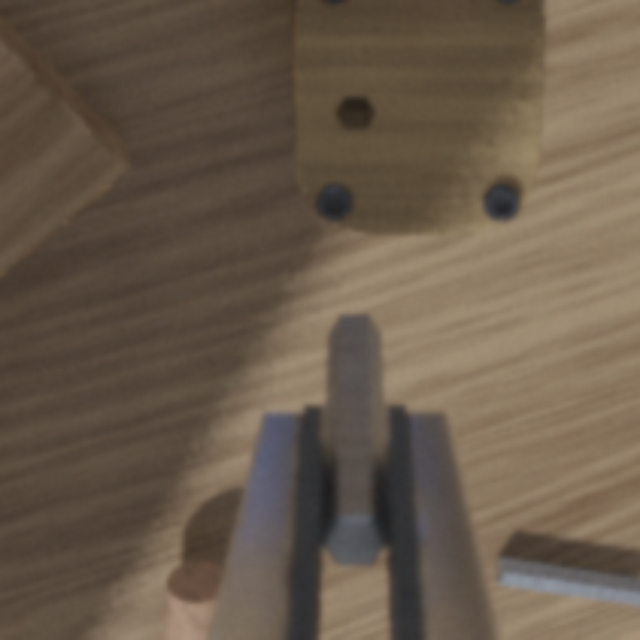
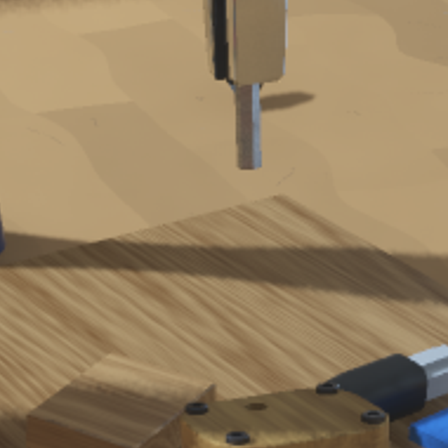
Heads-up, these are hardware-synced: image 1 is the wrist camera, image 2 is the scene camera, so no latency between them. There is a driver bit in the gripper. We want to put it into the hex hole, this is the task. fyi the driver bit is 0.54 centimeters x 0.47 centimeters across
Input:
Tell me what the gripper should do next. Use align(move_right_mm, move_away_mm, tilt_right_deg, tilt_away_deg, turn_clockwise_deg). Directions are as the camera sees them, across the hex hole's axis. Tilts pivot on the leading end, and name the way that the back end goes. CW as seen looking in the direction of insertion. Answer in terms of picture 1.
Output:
align(0.0, -0.1, 0, 0, 0)
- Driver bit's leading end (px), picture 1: (354, 332)
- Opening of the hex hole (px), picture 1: (355, 112)
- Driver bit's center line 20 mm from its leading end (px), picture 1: (354, 459)
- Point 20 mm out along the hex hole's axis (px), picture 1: (355, 175)
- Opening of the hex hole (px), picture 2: (256, 406)
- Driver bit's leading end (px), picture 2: (249, 168)
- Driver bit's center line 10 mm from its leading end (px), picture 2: (248, 124)
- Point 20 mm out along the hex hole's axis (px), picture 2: (253, 323)
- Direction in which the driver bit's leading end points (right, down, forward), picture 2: [0.09, 0.96, 0.28]
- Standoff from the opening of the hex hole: 56 mm
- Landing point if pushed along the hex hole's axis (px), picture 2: (256, 406)
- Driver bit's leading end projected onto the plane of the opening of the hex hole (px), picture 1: (355, 113)

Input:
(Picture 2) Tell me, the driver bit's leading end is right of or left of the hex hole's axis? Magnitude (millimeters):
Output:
0 mm
